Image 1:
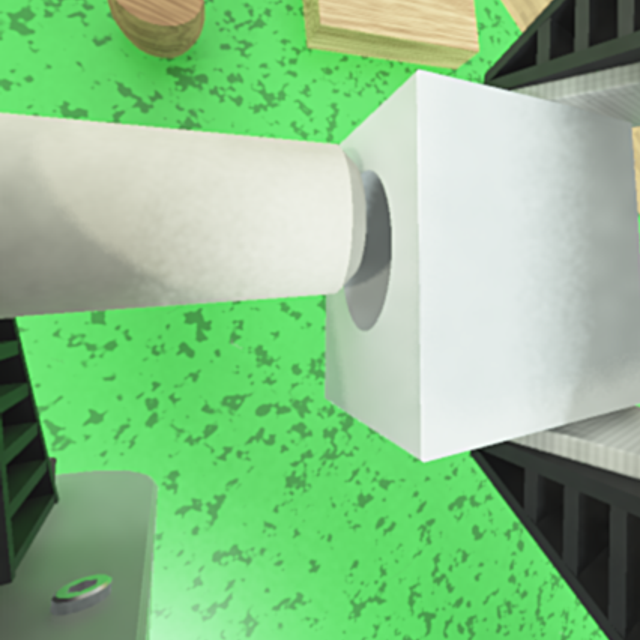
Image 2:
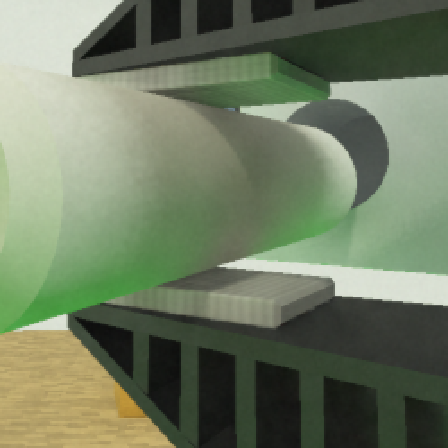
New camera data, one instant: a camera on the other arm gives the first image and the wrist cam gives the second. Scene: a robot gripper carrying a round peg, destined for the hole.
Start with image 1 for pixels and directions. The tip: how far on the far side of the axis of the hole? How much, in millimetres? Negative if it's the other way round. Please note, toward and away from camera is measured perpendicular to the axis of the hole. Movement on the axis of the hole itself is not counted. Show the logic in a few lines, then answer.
Image 1: tip at [349, 219], hole at [363, 249]
Image 2: tip at [303, 180], hole at [328, 154]
Let g be the gap along the axis, d the offset away from image 1's camera, and s the offset downward in image 1
s ≈ -3.6 mm
In image 1 it looks 1.7 mm out along the axis: 0.96 g + 0.29 d + 0.01 s = 1.7
In image 2 it looks 4.9 mm across the axis (down is positive): 1.0 d - 0.06 s = 4.9
Solving: g = 0.4 mm, d = 4.7 mm
Answer: 4.7
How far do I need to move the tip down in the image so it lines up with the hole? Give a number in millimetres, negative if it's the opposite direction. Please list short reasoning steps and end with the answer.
Tip at [349, 219], hole at [363, 249]
Gap along the axis ≈ 0.4 mm
Pushed straight in, it lands at [353, 219]
Its miss has a component of 30.3 px up in the image
Scale that way ≈ 8.39 px/mm
Offset = 30.3 / 8.39 = 3.6 mm
Answer: 3.6
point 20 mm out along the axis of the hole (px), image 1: [139, 248]
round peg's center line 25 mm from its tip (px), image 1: [69, 216]
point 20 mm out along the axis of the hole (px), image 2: [282, 147]
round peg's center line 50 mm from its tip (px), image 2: [132, 188]
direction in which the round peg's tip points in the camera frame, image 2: [0.54, 0.07, 0.84]
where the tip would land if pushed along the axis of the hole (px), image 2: [303, 180]
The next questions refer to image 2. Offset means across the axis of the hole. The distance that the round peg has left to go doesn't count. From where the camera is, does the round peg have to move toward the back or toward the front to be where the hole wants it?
front
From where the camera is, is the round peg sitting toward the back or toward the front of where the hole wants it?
back
